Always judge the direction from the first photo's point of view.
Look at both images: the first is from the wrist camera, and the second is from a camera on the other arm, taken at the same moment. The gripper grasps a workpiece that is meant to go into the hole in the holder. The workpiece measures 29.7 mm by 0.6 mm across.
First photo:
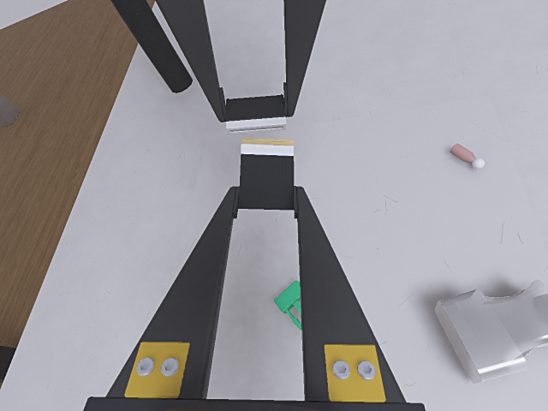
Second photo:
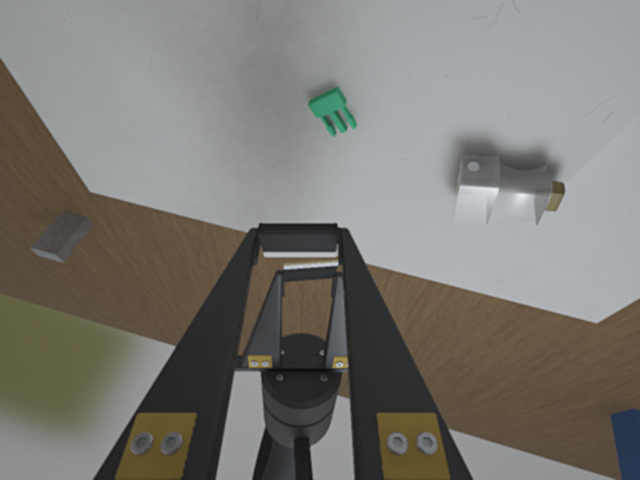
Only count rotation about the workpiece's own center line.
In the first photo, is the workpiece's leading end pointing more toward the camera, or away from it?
away
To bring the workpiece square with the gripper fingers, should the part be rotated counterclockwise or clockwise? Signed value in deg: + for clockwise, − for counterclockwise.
-6
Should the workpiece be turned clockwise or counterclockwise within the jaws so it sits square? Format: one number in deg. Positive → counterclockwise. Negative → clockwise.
6
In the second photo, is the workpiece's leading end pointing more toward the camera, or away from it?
toward
